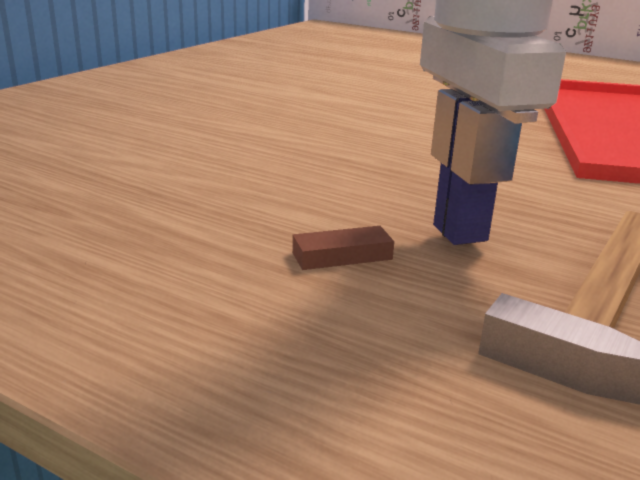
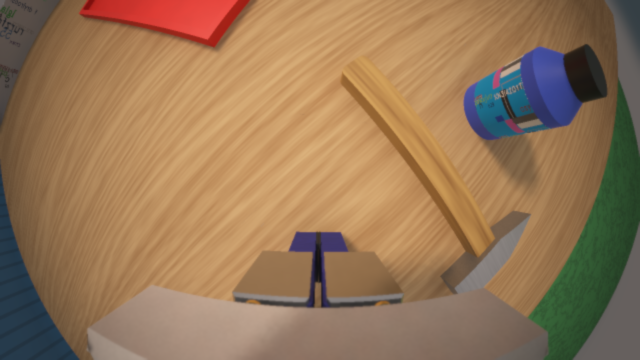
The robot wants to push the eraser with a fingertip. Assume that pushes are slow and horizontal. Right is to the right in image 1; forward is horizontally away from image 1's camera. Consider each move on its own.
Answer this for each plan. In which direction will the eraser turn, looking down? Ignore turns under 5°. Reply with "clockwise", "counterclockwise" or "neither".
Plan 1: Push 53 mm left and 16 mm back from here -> neither
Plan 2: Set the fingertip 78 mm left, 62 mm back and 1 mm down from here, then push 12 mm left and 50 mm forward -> clockwise
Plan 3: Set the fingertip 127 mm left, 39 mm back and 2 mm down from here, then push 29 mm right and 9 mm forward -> neither
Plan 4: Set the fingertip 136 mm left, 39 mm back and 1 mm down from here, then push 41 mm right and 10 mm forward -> neither
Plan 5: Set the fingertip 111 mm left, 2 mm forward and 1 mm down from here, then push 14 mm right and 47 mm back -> counterclockwise
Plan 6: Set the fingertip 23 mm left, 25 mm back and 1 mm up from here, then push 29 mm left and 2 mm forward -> neither
